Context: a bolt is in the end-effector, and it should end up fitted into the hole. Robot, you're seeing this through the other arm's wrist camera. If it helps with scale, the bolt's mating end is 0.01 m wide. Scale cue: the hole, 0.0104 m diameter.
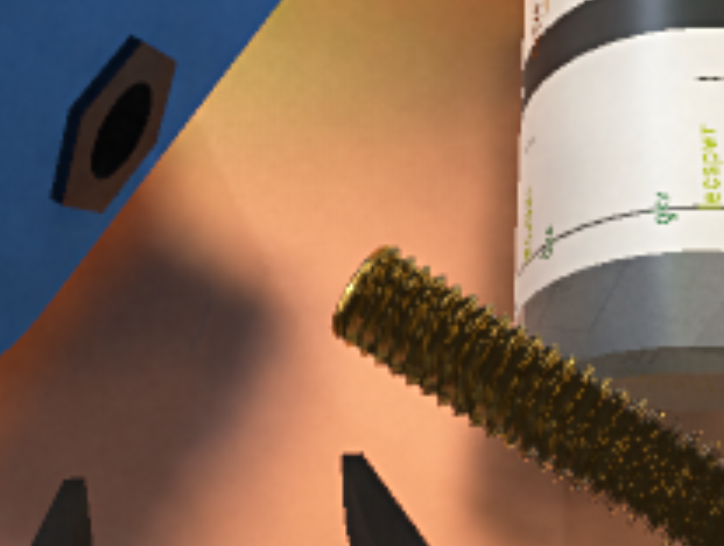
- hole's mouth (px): (122, 131)
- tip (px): (361, 289)
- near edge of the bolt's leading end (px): (347, 282)
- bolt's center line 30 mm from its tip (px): (670, 483)
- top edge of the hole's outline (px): (147, 83)
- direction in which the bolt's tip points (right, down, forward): [-0.79, -0.48, 0.38]
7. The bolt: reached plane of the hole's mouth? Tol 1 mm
no
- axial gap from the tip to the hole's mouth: 27.9 mm
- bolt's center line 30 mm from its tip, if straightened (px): (682, 458)
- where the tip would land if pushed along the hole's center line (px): (104, 154)
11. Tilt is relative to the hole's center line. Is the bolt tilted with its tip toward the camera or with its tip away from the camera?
It's tilted 6° with its tip away from the camera.
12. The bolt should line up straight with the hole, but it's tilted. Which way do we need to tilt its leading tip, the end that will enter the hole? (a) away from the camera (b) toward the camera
b
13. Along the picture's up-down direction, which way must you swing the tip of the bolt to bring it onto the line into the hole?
Downward
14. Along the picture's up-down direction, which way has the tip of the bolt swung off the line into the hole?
Upward
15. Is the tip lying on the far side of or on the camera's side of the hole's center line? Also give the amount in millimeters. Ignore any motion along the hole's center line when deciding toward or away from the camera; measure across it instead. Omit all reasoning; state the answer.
camera's side, 1.2 mm
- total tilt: 7°
